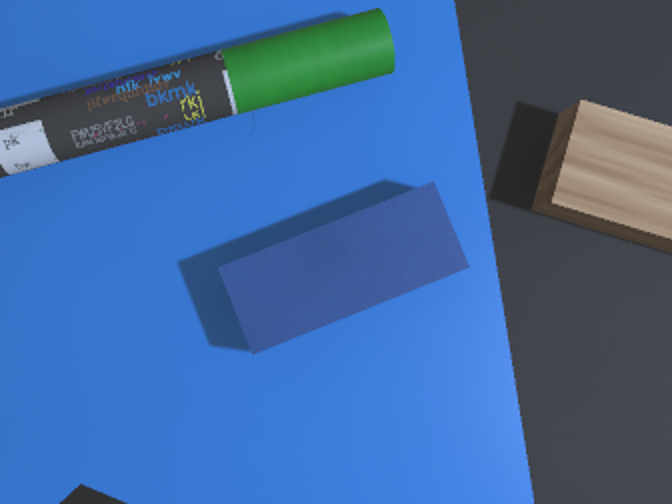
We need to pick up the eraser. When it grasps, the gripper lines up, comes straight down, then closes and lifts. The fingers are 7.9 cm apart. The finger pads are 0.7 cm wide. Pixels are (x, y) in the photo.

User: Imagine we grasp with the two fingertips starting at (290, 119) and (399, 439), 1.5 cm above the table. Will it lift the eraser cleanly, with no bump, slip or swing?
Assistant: No
